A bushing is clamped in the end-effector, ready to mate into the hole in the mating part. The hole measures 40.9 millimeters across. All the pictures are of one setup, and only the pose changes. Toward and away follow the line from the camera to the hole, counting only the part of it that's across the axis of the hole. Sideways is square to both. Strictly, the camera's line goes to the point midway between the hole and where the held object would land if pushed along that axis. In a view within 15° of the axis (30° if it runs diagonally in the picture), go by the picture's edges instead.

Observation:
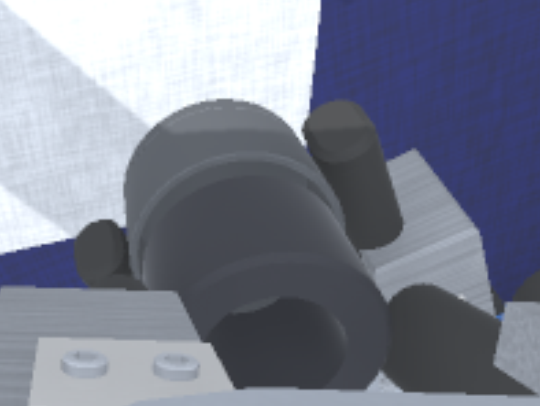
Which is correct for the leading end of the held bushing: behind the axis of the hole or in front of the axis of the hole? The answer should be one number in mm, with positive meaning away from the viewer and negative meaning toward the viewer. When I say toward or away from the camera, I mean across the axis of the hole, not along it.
0
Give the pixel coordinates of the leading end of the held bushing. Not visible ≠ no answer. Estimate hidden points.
[240, 265]
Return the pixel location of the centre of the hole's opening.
[236, 251]

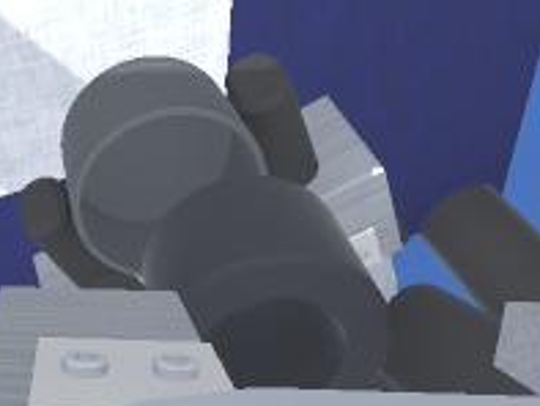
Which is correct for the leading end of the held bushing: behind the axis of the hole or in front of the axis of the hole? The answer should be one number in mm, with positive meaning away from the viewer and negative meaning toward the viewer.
6
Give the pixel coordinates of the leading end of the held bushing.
[240, 265]
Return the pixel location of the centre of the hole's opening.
[170, 200]

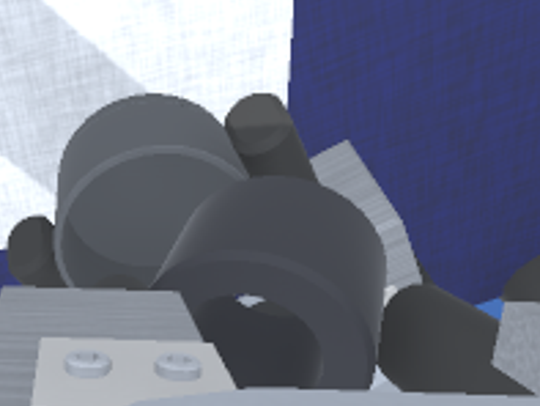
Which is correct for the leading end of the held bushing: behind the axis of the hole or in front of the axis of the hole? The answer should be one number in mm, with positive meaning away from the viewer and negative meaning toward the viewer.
8
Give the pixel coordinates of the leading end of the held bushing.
[277, 266]
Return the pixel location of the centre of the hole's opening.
[158, 244]

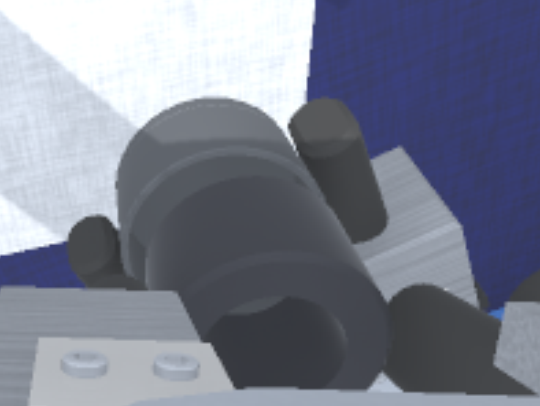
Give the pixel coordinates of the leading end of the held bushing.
[243, 266]
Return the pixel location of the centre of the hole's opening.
[224, 244]

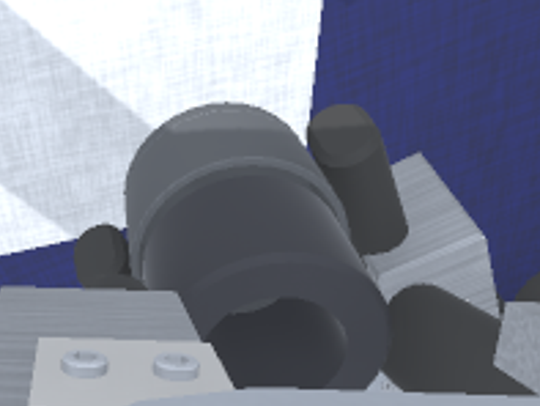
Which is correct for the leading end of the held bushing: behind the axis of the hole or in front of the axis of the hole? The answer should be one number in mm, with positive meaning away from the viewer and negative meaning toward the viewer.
0
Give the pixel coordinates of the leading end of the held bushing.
[241, 265]
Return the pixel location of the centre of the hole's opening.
[238, 257]

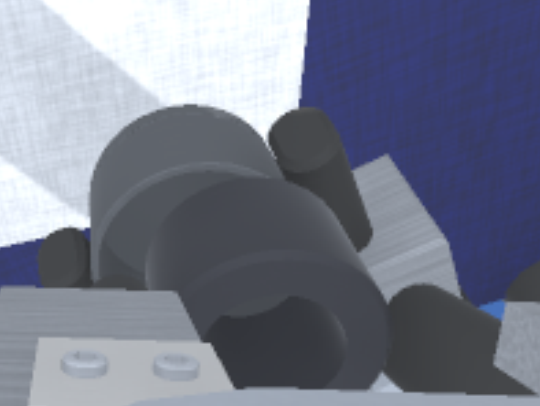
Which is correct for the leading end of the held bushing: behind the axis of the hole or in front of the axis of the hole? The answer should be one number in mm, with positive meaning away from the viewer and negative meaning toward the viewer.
3
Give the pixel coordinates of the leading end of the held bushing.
[243, 267]
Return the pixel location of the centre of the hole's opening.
[198, 262]

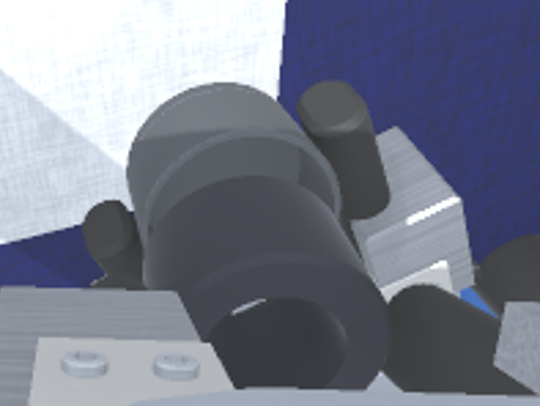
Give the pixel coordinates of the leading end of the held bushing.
[240, 265]
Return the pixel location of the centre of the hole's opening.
[240, 224]

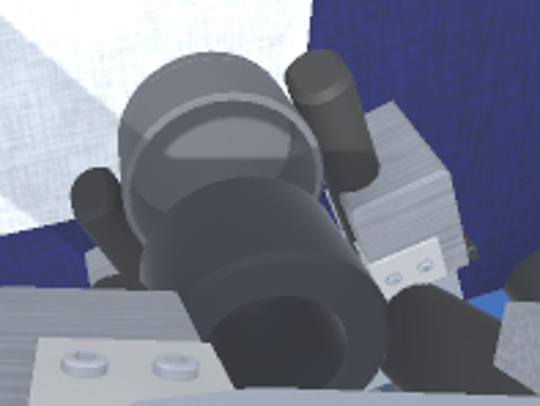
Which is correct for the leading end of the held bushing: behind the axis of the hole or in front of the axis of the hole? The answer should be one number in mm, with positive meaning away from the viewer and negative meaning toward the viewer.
6
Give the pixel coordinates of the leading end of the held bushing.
[237, 266]
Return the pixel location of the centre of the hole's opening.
[221, 190]
